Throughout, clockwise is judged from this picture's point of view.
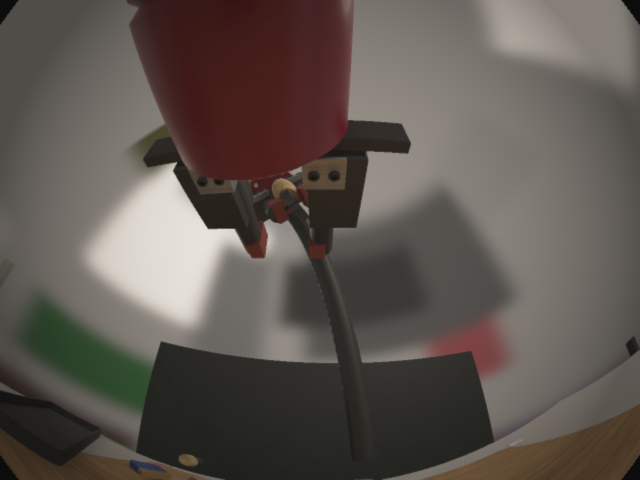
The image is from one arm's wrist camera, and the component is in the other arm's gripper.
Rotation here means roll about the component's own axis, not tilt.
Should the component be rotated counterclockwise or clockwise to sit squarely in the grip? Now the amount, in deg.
clockwise, 16°

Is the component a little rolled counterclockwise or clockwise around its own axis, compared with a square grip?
counterclockwise
